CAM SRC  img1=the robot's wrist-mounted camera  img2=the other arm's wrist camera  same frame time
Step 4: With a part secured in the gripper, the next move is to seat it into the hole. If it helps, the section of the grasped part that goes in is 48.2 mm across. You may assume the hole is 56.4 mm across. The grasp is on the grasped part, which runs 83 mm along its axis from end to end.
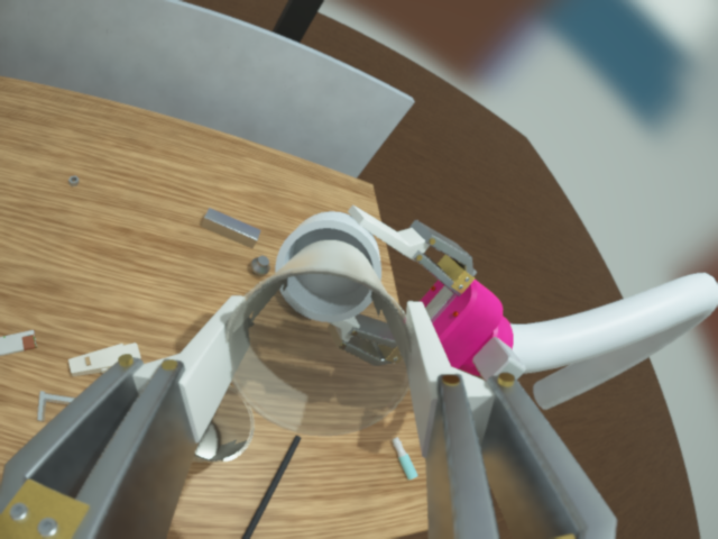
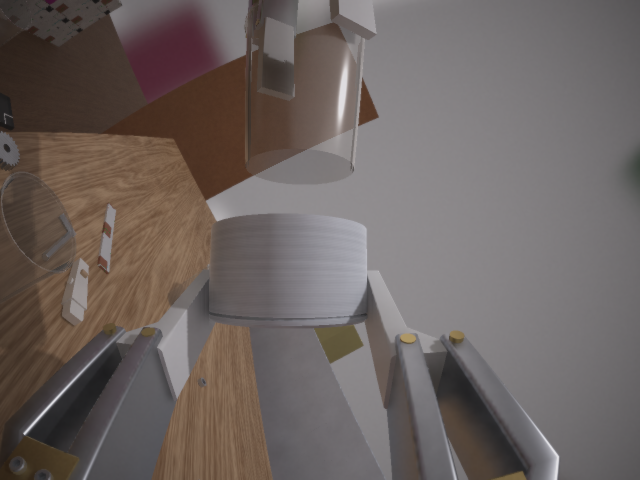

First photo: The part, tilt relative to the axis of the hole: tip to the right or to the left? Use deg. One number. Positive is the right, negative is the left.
-2.0

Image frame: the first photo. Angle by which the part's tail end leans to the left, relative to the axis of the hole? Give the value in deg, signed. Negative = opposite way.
-2.0

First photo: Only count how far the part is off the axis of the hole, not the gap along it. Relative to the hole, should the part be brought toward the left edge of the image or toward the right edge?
It should be brought toward the left edge.

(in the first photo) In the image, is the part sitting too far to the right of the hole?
Yes

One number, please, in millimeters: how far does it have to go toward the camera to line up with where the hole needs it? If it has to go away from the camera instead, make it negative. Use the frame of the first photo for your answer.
-3.6 mm

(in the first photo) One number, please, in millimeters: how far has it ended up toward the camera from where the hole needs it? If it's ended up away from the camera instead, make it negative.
+3.6 mm
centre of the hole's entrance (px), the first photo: (327, 273)
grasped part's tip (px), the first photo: (330, 283)
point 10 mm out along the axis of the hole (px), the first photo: (326, 278)
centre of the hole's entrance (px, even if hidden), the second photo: (288, 231)
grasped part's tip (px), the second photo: (299, 169)
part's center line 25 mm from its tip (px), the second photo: (301, 119)
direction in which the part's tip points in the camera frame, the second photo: [-0.02, 0.99, -0.12]
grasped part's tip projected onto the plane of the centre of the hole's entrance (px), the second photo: (298, 230)
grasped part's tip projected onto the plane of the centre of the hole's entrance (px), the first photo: (334, 269)
